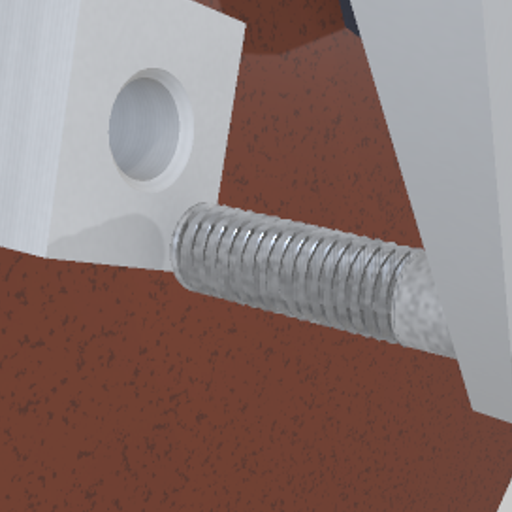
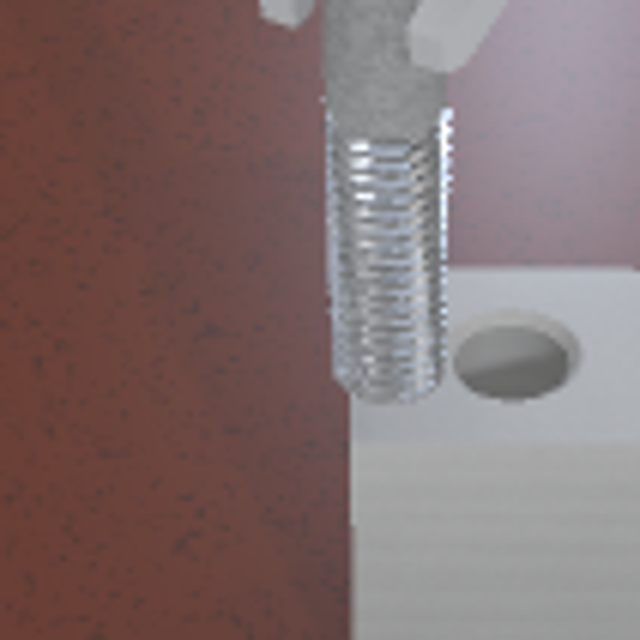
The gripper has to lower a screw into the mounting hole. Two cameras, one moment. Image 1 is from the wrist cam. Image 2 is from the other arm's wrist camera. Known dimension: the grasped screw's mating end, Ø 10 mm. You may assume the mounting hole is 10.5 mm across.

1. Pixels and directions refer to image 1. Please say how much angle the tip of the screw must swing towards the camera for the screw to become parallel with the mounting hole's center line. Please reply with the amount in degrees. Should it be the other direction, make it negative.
0
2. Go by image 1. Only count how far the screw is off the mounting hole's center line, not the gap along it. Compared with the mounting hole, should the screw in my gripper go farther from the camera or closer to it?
It should go closer to the camera.
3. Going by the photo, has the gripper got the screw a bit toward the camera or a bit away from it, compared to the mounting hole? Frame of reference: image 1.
A bit away from the camera, 6.1 mm.
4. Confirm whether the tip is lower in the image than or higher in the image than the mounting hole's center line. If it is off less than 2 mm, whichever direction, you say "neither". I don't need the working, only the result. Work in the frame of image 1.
Lower
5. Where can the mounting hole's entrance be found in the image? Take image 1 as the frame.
(153,131)
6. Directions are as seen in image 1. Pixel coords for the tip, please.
(198,246)
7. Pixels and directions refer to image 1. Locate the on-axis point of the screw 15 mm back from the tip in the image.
(312,274)
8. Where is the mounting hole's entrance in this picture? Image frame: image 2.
(511,353)
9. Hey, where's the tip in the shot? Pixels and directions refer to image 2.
(389,369)
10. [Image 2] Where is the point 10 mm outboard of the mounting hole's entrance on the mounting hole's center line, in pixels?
(514,265)
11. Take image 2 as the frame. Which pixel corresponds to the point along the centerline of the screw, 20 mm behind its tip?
(387,182)
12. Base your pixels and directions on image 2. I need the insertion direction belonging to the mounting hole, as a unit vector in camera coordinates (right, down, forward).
[0.00, 0.69, 0.72]
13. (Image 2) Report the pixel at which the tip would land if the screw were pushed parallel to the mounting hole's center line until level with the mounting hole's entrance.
(389,397)
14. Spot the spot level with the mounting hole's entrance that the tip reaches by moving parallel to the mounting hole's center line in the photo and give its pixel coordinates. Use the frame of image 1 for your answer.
(175,241)
